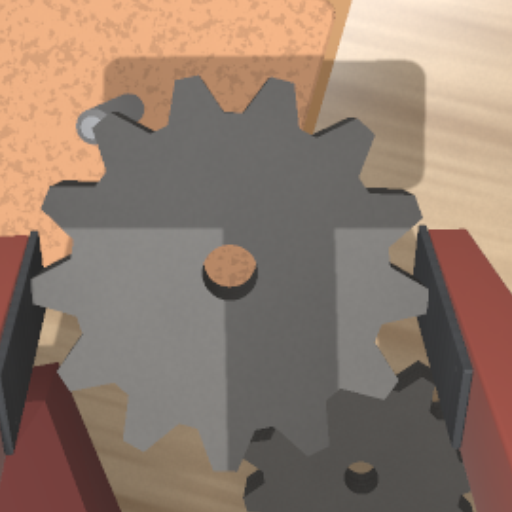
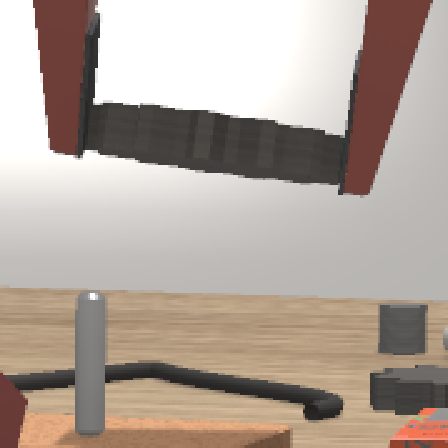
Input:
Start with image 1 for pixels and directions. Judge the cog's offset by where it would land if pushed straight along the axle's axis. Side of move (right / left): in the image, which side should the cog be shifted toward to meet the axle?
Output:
Left
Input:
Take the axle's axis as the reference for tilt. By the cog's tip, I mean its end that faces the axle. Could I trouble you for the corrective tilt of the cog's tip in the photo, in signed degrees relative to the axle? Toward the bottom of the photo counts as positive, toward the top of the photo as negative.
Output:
-6°
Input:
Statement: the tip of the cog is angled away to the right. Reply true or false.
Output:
false
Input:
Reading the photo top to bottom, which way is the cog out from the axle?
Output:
Toward the bottom
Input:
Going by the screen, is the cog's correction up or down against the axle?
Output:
The correction is up on the screen.
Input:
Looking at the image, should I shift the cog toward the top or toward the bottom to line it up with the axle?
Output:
Shift it toward the top of the image.
